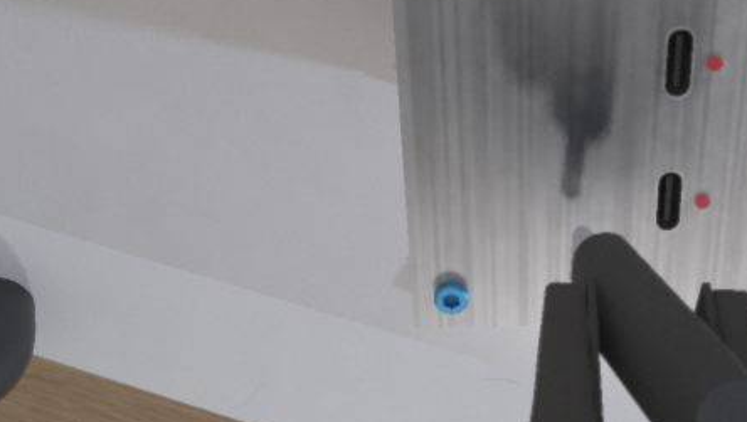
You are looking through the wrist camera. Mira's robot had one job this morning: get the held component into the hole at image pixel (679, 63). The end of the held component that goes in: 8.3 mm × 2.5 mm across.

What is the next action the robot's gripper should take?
Swing the held component's rear end 17 degrees to the left and 4 degrees further from the camera, pivoting on its tip. Twist it 4 degrees anticlockwise, as seen from its rear end. Move the held component 17.4 mm to the right and 20.4 mm nearer to the camera. Then slide it straight in.
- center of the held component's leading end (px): (579, 254)
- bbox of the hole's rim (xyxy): [664, 29, 693, 96]
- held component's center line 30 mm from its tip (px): (674, 369)
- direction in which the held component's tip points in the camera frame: [-0.28, -0.37, 0.88]
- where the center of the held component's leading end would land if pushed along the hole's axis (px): (576, 231)
